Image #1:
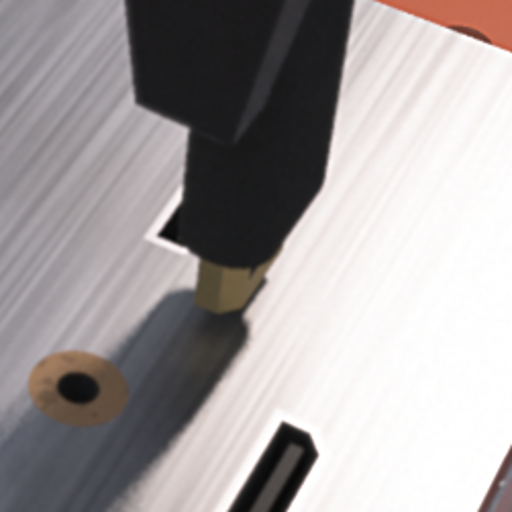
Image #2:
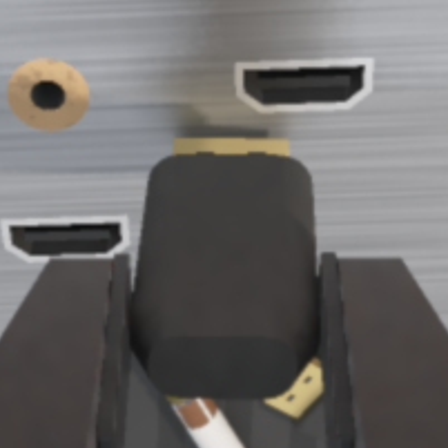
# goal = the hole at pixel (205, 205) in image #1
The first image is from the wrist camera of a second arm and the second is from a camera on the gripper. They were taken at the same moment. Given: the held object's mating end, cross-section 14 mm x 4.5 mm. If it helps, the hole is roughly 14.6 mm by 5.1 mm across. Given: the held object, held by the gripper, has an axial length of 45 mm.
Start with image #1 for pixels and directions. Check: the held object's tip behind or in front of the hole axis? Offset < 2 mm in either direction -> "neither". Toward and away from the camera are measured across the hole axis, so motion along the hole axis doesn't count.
In front
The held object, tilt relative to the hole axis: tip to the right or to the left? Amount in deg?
Right, 5 degrees
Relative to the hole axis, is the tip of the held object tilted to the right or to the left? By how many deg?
Right, 5 degrees
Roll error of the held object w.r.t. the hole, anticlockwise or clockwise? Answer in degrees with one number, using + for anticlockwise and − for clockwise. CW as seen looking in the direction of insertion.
-2
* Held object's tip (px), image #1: [243, 272]
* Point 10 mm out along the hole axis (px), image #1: [220, 136]
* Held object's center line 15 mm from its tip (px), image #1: [257, 164]
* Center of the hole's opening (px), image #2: [303, 85]
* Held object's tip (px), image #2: [231, 154]
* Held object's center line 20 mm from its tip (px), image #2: [228, 238]
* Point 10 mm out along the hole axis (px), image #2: [307, 128]
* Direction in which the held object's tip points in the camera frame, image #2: [0.04, -0.53, 0.84]
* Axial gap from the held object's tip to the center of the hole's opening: 2 mm
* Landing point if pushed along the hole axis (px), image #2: [231, 145]
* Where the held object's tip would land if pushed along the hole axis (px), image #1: [239, 285]
